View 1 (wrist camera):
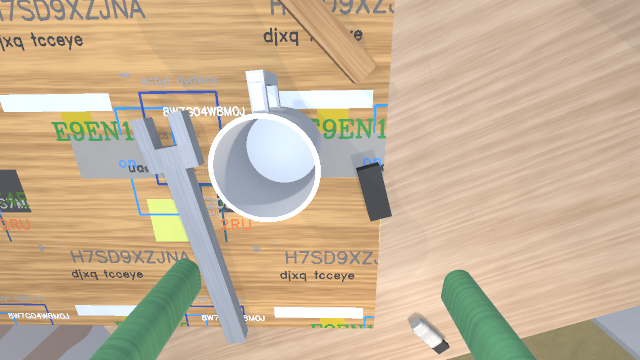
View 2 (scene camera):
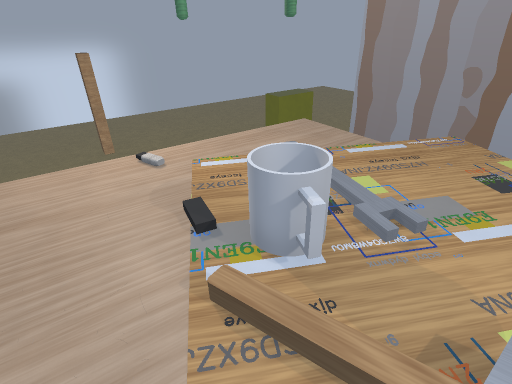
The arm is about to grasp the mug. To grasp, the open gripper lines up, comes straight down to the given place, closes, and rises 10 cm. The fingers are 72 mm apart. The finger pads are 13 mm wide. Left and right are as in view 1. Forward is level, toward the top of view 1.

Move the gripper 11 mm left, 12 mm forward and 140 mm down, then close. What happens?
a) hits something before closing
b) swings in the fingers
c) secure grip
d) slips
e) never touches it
c
